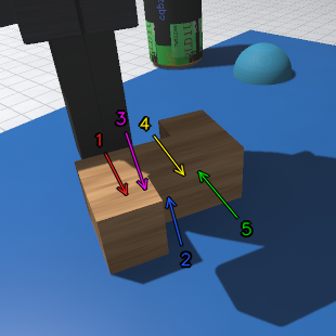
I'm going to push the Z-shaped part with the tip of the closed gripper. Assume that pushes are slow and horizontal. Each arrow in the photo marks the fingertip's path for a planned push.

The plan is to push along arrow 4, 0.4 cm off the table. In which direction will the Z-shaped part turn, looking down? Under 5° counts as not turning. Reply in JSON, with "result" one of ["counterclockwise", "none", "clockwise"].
{"result": "clockwise"}
